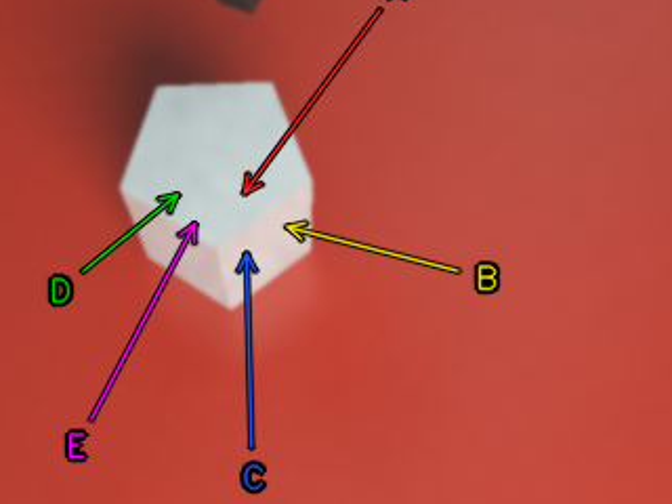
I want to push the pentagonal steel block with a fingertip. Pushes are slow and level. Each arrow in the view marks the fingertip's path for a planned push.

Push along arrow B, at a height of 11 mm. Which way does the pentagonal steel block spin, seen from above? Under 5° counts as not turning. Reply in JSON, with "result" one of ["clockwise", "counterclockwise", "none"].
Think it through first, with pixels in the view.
The push goes from (458, 270) to (287, 227).
In the view, it goes mostly left.
The center of mass is at (222, 194). Projected to the push's height, it's at (226, 211).
The push's line passes through the center of mass.
Pushing left, through the center of mass, slides it with almost no turn.
Answer: {"result": "none"}
